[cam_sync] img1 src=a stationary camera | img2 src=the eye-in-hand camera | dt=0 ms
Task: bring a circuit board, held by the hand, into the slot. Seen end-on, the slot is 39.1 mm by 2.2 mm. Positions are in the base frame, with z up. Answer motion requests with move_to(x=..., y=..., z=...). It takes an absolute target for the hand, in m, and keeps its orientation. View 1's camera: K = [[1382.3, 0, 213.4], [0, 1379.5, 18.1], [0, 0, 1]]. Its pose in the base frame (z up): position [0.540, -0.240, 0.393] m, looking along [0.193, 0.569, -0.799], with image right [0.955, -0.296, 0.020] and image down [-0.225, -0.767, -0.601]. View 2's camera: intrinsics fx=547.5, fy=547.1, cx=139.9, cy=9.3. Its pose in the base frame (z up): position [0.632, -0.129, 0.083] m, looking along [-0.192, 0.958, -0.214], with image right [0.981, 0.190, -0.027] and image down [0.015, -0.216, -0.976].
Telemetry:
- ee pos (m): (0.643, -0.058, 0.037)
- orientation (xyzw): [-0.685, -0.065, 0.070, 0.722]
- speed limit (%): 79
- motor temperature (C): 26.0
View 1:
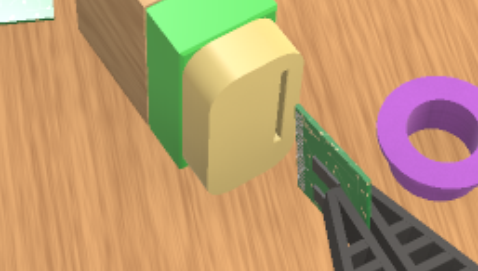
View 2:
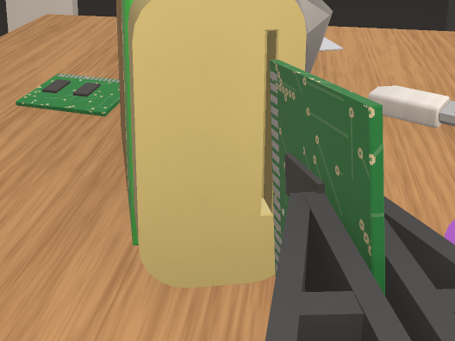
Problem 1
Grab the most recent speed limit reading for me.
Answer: 79%

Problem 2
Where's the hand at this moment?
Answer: (0.643, -0.058, 0.037)

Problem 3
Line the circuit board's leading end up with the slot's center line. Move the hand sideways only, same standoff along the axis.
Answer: move_to(x=0.646, y=-0.057, z=0.039)
